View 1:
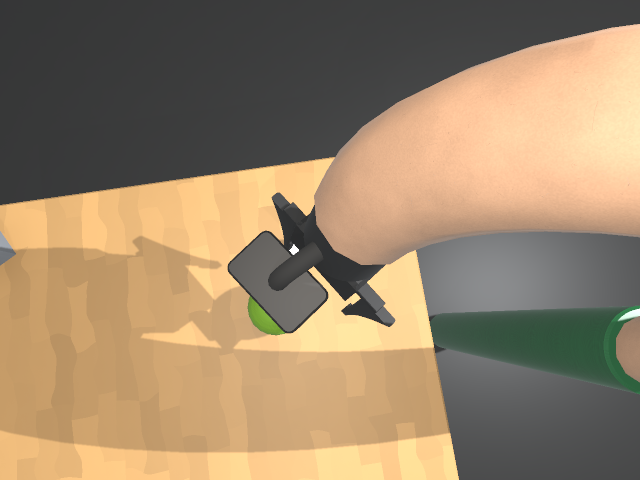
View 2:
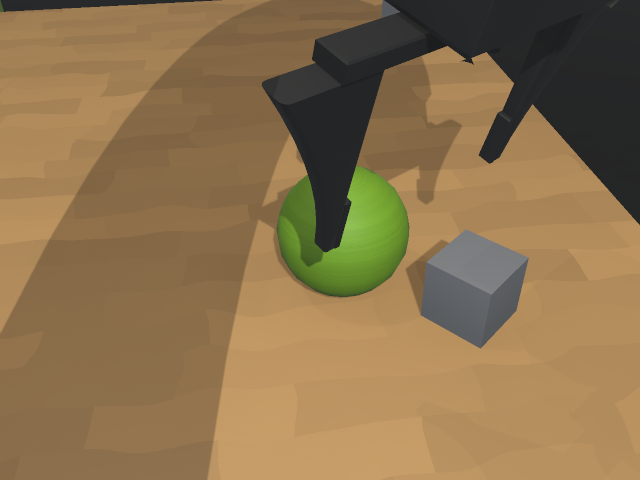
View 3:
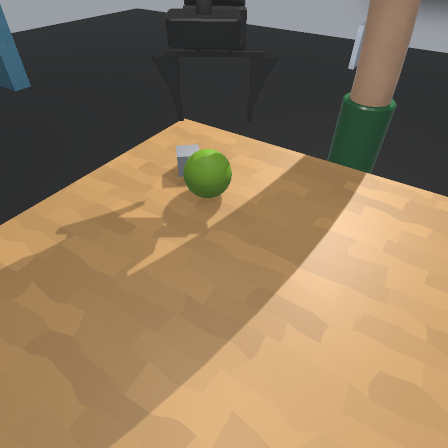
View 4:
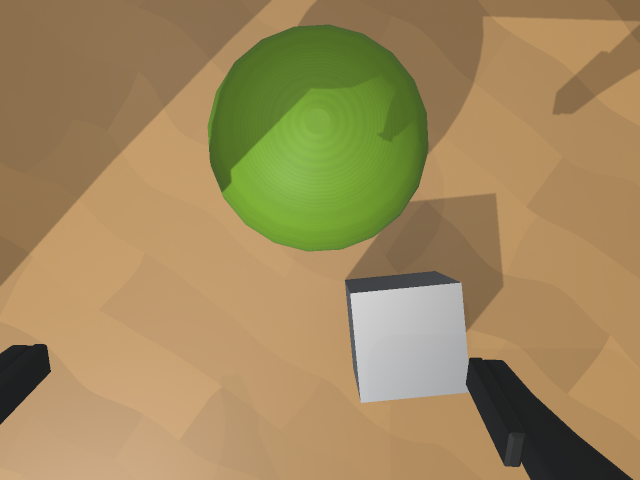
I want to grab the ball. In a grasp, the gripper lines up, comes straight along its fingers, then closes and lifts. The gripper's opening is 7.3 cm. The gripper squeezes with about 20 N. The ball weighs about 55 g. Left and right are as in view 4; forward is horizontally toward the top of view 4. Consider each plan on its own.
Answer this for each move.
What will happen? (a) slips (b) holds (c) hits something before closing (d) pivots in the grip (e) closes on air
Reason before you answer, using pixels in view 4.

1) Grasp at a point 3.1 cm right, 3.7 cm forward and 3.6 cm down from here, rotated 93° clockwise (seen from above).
Open fingertips: (391, 319) and (416, 21)
Their height above the table: 3.5 cm
Way in: clear.
The fingers overlap it by 1.8 cm from their tips.
They meet a corner or a slope.
That's too steep for friction to hold.
Answer: a

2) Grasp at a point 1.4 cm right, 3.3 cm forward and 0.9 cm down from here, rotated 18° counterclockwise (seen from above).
Open fingertips: (155, 232) and (521, 125)
Their height above the table: 6.2 cm
Way in: clear.
Between the pads: nothing. They close 0.8 cm short of it.
Answer: e
